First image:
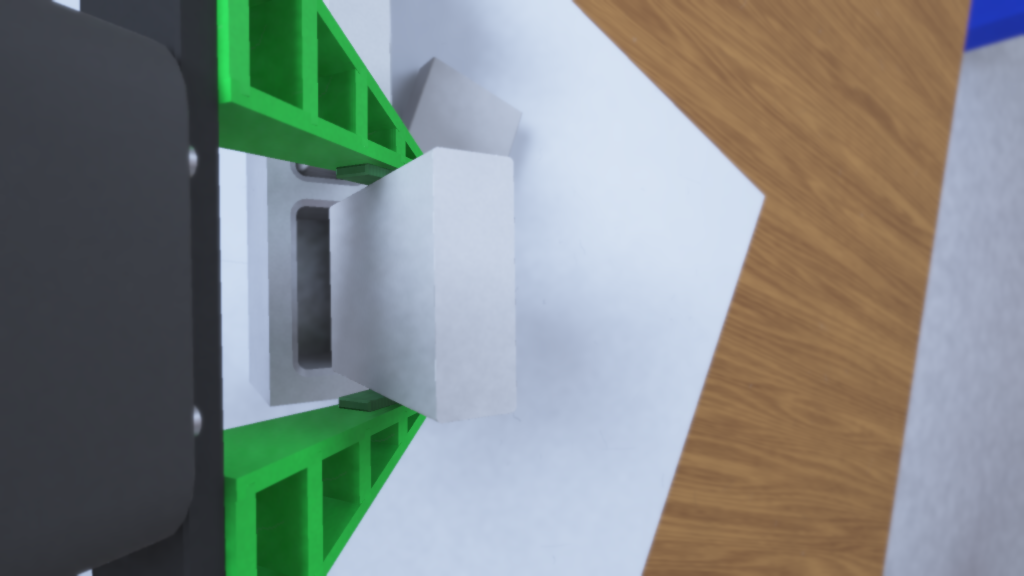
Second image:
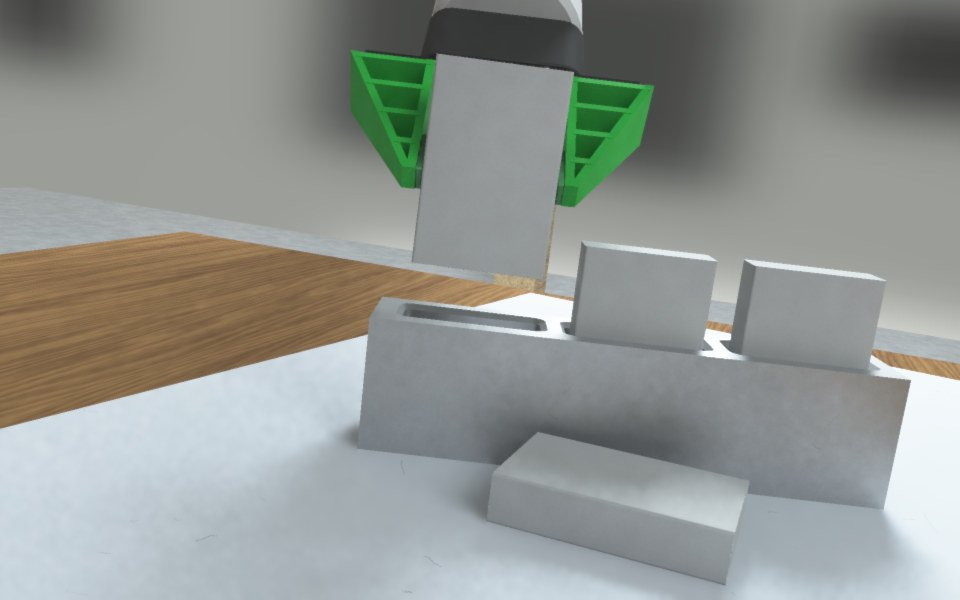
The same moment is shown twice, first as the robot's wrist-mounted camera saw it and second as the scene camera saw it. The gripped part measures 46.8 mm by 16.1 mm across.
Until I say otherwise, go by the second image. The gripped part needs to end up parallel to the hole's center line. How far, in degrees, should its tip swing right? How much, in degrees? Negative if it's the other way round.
1

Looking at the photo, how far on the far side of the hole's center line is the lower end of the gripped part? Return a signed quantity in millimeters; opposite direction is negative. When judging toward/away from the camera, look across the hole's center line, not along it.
-3.0

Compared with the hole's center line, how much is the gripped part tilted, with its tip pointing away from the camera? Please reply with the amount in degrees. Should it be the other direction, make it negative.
-1
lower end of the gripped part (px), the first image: (359, 288)
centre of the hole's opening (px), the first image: (332, 288)
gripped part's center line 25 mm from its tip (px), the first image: (388, 287)
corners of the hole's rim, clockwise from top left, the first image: (297, 204), (362, 209), (364, 365), (299, 371)
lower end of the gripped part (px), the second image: (477, 267)
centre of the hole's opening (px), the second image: (472, 317)
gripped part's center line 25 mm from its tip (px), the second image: (487, 198)
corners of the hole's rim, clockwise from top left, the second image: (405, 303), (540, 319), (542, 331), (400, 314)
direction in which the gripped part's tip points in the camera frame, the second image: [-0.13, 0.97, 0.19]
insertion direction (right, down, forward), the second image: [-0.11, 0.97, 0.20]
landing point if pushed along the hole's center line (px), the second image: (471, 318)
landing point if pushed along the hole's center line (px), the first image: (341, 288)
